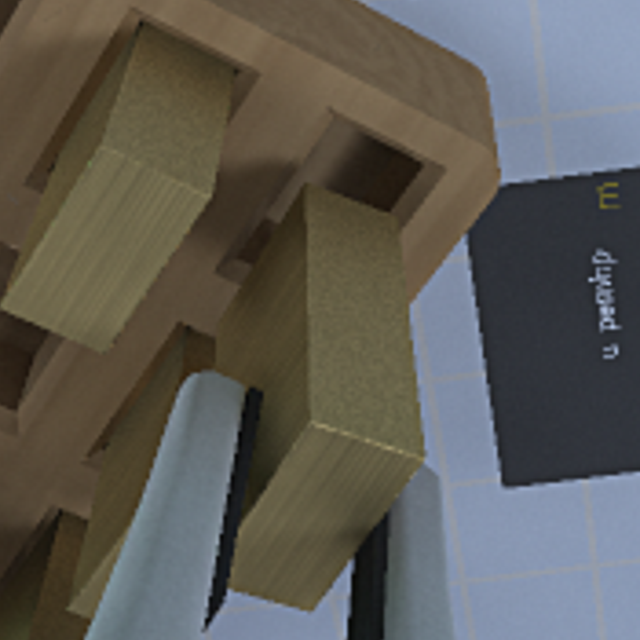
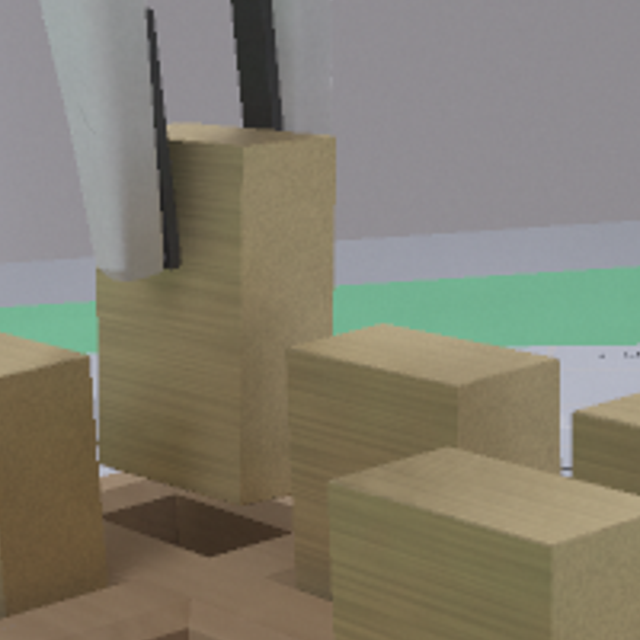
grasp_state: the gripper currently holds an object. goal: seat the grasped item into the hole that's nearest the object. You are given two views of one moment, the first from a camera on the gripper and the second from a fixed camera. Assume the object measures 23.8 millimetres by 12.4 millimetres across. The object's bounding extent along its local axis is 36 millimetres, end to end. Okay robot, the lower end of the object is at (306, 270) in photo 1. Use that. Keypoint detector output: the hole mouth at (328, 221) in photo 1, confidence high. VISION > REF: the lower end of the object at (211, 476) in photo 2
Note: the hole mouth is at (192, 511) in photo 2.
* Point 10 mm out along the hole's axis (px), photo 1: (325, 273)
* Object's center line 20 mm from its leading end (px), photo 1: (308, 394)
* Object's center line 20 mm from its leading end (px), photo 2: (211, 291)
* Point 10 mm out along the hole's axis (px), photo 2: (187, 423)
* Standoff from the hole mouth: 0.50 cm
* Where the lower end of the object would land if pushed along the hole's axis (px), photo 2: (213, 520)
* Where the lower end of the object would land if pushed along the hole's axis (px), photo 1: (308, 244)
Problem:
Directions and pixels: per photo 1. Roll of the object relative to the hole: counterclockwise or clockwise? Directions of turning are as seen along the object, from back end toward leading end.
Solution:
Counterclockwise
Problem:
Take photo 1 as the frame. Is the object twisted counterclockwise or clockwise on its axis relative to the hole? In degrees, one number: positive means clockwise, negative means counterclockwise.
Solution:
-3
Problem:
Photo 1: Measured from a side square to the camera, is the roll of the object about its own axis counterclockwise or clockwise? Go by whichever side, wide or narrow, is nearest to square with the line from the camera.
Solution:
Clockwise
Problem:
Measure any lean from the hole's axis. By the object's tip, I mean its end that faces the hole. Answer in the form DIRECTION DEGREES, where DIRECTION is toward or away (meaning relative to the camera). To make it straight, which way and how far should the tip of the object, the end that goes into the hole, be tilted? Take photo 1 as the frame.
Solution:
away 2
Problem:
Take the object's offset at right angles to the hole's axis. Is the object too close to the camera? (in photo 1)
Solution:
No.
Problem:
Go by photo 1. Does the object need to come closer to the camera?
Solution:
Yes.
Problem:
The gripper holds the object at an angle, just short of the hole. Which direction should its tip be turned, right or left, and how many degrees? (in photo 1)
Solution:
Right, 4 degrees
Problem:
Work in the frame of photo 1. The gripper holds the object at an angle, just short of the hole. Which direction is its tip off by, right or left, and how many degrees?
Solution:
Left, 4 degrees
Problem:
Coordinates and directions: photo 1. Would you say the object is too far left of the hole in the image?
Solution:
Yes
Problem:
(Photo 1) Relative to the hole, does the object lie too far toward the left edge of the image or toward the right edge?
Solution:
It lies too far toward the left edge.
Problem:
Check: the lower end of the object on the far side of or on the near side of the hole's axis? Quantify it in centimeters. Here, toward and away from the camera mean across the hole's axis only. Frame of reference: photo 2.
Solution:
0.37 cm to the near side
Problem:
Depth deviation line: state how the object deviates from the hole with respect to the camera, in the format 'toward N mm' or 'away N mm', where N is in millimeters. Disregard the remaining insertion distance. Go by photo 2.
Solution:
toward 3.7 mm
